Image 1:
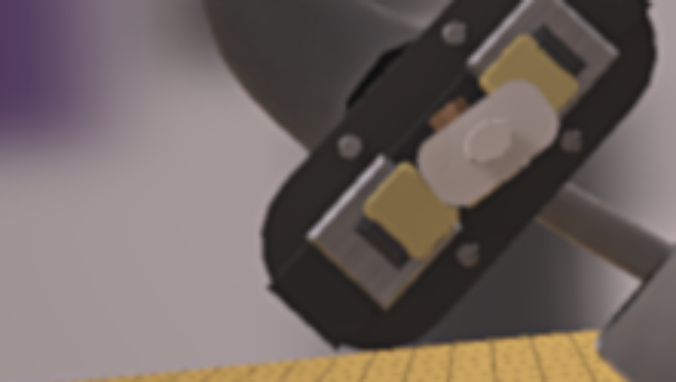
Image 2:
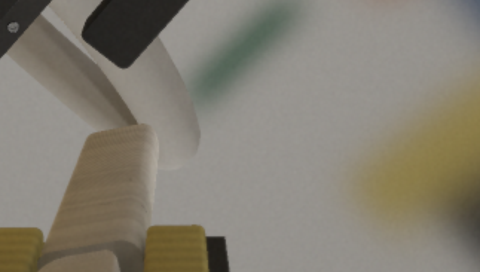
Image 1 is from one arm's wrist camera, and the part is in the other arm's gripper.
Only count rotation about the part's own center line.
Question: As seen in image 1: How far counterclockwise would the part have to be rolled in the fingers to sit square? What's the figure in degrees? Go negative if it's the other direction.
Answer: 11

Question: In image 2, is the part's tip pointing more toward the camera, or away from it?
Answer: away
